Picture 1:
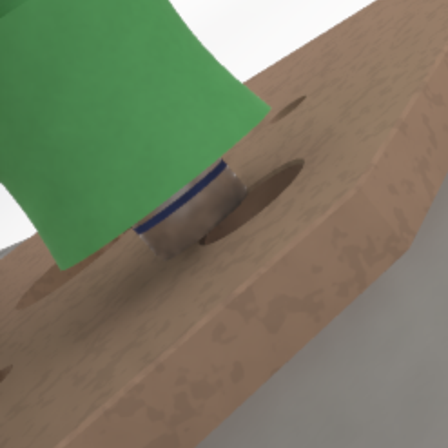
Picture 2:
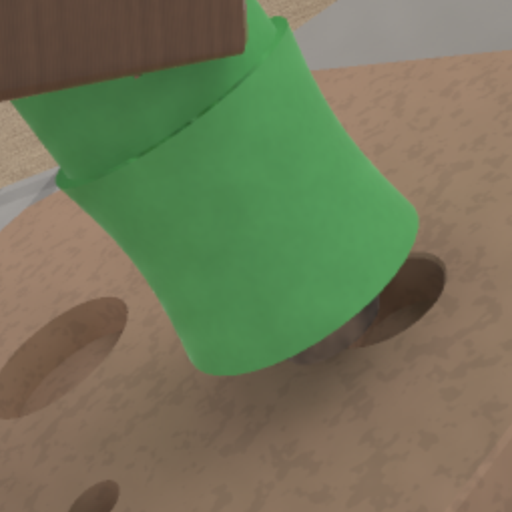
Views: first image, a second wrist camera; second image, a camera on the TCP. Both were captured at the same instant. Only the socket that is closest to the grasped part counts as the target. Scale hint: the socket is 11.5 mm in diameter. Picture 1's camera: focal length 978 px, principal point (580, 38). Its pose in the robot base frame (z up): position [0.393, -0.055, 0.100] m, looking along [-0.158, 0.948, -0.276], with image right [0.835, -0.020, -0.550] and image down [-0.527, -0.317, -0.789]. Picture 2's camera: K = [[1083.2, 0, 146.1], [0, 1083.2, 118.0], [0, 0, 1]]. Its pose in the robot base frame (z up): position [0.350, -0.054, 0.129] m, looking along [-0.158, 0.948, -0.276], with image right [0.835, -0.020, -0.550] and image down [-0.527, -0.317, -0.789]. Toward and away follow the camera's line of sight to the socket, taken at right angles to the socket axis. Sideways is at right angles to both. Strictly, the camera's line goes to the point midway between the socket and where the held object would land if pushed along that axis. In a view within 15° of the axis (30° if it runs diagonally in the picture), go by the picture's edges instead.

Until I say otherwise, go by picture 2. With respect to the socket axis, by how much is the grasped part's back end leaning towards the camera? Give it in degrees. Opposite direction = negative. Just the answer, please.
-4

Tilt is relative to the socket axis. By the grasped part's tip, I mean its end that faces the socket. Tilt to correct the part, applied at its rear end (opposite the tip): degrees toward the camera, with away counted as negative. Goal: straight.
4°

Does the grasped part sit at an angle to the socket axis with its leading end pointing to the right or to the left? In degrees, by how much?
Right, 1°
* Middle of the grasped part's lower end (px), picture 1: (206, 225)
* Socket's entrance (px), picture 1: (252, 200)
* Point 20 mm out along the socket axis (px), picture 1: (112, 38)
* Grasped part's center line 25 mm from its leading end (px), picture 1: (28, 21)
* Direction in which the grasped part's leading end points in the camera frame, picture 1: [0.58, 0.79, 0.20]
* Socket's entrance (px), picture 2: (382, 298)
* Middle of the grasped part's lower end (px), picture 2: (332, 326)
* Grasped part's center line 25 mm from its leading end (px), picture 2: (169, 99)
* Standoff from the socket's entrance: 1 mm
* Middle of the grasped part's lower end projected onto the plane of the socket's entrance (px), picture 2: (335, 330)
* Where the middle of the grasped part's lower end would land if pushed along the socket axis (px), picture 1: (210, 229)
